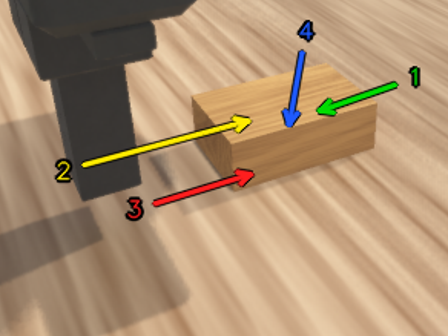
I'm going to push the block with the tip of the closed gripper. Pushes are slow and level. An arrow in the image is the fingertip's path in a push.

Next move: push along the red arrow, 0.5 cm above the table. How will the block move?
It slides, and turns counterclockwise by about 10° (seen from above).
